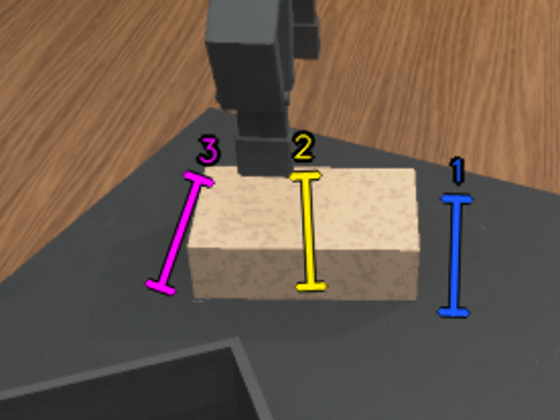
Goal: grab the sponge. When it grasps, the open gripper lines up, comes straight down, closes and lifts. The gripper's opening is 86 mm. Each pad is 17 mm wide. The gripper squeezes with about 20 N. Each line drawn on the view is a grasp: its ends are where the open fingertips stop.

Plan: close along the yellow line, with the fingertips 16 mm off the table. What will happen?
It's held firmly, and lifts cleanly.
